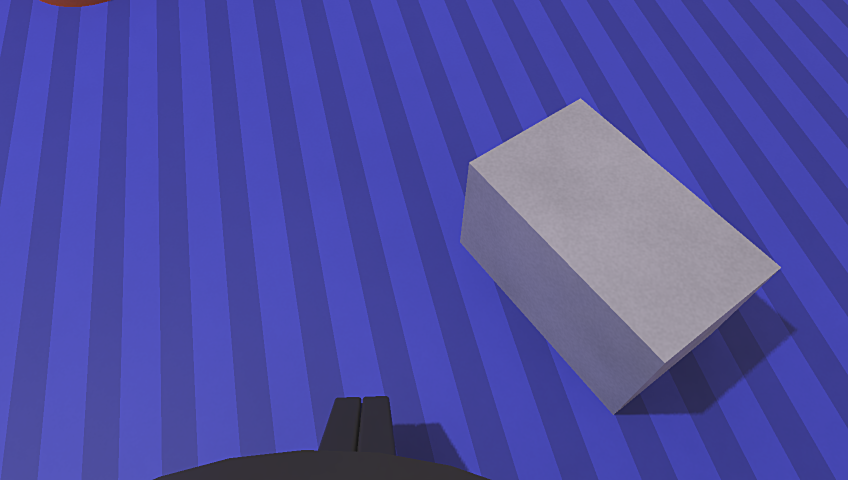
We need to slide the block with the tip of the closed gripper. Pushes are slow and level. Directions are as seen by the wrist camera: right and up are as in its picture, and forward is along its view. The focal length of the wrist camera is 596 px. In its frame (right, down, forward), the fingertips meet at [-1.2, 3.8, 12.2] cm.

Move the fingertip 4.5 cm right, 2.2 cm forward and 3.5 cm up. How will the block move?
It slides, and turns clockwise by about 10° (seen from above).

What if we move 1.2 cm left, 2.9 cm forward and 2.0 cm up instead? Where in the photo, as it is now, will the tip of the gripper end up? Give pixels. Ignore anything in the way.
[326, 311]
